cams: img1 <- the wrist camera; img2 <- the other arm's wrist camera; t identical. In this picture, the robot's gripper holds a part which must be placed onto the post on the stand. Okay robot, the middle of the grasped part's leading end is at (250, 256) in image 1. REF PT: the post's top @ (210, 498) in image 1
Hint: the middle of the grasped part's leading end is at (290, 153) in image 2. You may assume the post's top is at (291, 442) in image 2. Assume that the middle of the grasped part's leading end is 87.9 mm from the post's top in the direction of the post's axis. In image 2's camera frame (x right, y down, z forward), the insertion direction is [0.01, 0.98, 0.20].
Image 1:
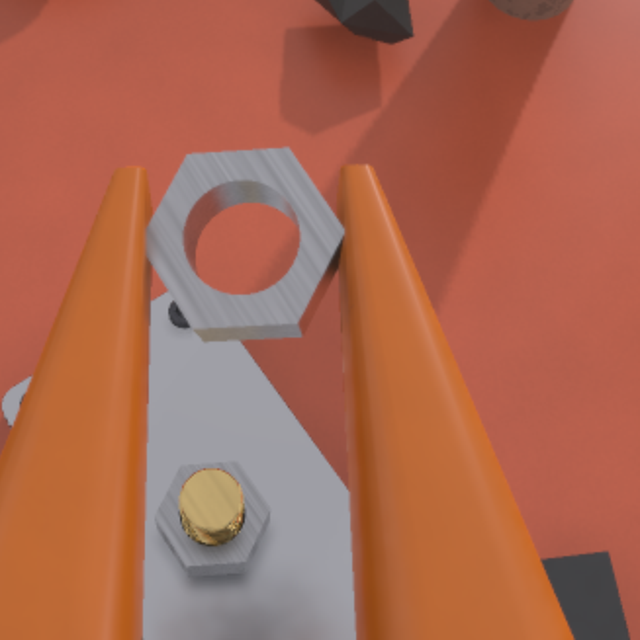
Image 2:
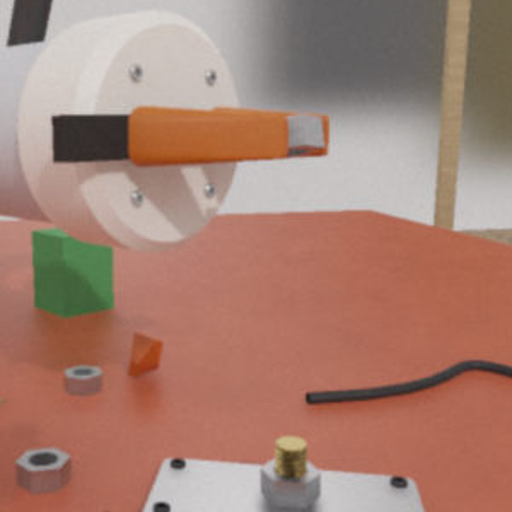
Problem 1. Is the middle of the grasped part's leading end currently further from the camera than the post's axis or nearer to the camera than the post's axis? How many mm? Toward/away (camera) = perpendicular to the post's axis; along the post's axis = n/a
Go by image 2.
5.4 mm nearer

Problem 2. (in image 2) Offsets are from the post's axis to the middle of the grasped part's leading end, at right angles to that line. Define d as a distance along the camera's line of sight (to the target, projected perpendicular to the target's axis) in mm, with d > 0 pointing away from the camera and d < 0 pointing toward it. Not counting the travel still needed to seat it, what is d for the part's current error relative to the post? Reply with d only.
-5.4

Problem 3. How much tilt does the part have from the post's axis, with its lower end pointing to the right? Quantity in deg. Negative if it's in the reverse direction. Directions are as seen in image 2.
7.4

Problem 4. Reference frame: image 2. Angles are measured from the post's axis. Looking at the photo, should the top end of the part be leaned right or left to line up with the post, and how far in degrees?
Right, 7.4°

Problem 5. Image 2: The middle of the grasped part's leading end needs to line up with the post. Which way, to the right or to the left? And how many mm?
2.8 mm right

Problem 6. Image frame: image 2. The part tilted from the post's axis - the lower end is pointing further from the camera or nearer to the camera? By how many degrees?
11.6° nearer

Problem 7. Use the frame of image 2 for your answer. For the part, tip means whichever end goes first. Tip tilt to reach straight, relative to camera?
11.6° away from the camera.

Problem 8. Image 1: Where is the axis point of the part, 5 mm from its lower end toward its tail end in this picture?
(245, 245)

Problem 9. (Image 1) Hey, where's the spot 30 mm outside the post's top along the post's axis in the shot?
(204, 441)

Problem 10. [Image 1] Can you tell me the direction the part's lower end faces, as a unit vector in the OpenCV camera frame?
[0.10, 0.26, 0.96]

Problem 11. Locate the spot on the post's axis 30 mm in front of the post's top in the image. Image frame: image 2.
(294, 348)

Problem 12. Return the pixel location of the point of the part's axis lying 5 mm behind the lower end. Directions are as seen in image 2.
(288, 135)

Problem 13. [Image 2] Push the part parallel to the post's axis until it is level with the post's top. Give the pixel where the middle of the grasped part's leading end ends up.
(281, 449)

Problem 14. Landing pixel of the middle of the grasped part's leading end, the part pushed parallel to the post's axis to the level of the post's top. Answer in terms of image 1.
(250, 493)

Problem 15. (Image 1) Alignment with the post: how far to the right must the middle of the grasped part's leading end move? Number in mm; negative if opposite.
-6.1

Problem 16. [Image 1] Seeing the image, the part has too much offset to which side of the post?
The right

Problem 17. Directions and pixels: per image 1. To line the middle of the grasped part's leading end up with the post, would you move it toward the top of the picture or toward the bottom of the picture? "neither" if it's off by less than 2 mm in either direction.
neither

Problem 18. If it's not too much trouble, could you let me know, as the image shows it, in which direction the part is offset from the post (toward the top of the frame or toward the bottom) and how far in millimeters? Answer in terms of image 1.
Toward the top of the frame, 0.8 mm
